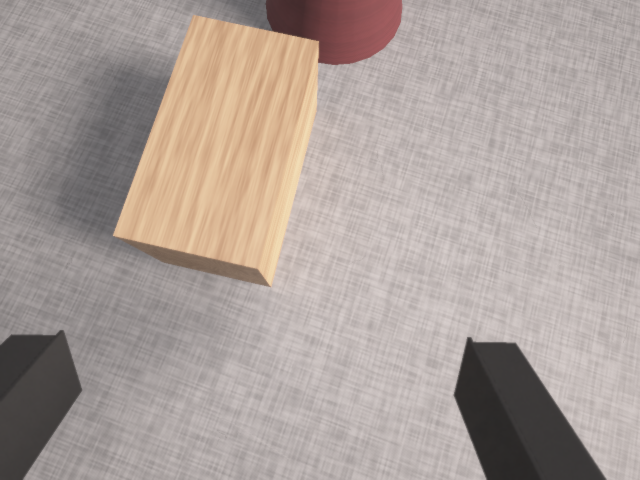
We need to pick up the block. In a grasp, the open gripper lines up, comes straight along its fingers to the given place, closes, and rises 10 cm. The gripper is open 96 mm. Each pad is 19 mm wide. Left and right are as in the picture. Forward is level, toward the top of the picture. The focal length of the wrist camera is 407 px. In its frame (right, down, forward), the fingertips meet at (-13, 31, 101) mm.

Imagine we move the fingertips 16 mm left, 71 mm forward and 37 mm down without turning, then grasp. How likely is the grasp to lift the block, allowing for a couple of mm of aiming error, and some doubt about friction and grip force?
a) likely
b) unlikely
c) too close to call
a
